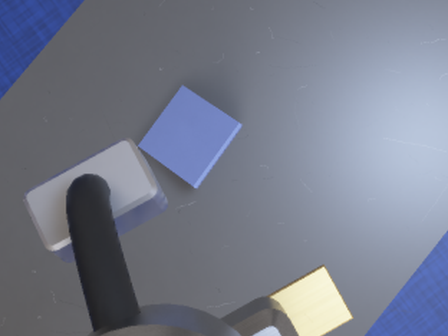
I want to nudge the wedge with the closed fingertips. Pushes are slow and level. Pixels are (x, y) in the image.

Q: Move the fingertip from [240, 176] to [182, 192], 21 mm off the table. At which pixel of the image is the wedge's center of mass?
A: [197, 142]

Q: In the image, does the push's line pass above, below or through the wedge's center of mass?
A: Below it

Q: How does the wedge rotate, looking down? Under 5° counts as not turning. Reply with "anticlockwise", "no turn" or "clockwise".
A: clockwise
